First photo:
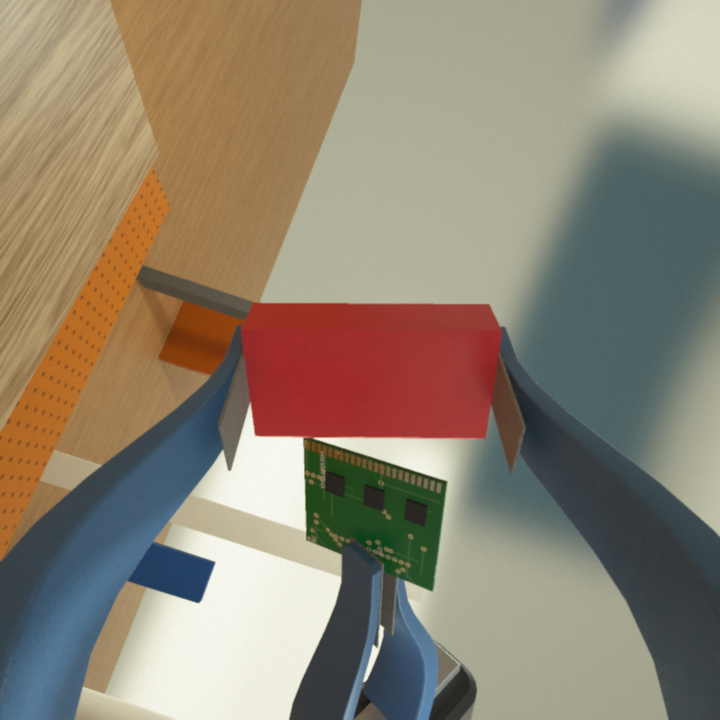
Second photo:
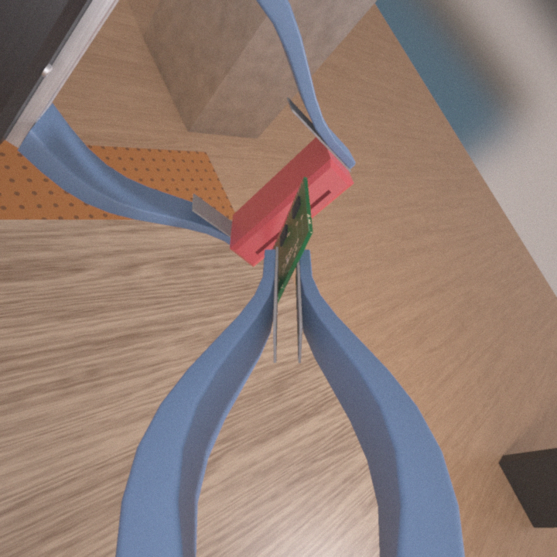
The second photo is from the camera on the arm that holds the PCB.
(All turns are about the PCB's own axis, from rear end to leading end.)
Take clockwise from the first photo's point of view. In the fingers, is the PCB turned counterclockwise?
Yes
